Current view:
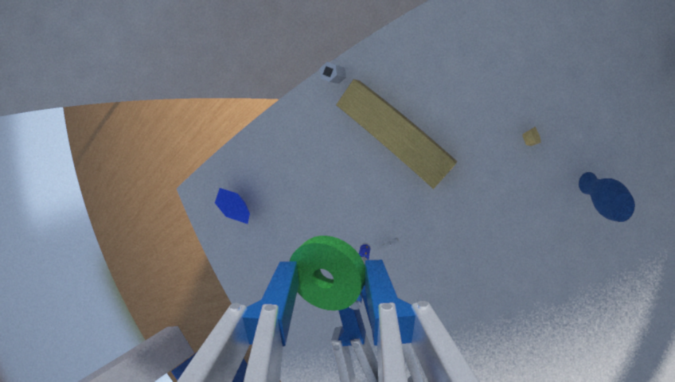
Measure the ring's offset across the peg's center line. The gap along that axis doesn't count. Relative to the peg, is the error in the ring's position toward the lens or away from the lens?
Toward the lens
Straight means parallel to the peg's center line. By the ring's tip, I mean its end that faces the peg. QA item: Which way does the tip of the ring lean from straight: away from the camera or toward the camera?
The tip leans 3° toward the camera.
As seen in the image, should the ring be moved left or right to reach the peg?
Right
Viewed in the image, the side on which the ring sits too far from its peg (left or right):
Left
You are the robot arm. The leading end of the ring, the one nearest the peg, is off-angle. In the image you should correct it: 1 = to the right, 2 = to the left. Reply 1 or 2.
2
